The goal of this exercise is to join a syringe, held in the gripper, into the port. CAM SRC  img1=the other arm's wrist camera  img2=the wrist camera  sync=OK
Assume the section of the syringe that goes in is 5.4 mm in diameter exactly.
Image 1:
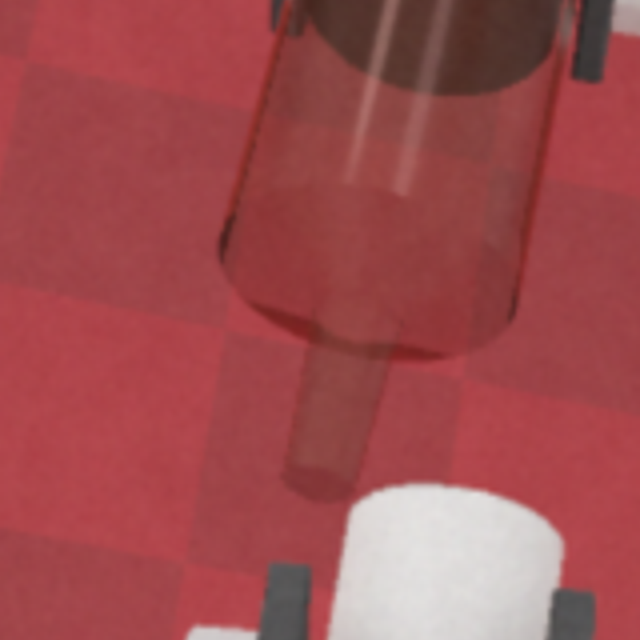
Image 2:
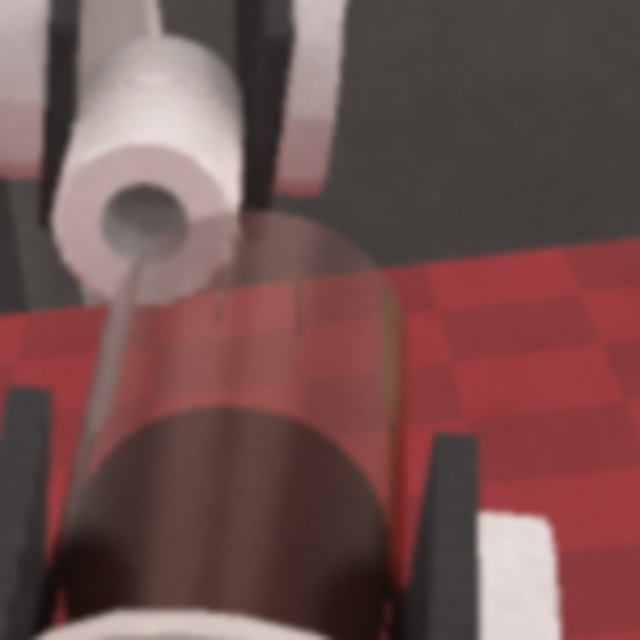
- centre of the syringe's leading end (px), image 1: (318, 484)
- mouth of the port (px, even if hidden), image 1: (457, 528)
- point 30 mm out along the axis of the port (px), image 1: (526, 93)
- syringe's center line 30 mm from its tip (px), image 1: (412, 86)
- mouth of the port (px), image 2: (144, 224)
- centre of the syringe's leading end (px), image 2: (268, 238)
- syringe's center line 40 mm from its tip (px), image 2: (226, 580)
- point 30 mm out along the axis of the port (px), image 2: (113, 413)
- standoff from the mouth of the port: 1.3 mm
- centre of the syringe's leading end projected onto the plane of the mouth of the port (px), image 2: (268, 232)
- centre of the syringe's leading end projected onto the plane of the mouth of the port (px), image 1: (314, 504)
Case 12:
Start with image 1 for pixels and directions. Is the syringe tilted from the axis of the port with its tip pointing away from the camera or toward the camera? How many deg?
toward, 5.8°
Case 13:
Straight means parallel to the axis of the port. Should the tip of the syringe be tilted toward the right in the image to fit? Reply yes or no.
yes
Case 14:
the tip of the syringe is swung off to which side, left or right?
left
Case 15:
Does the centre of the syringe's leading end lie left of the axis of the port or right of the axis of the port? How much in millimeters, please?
left, 8.4 mm
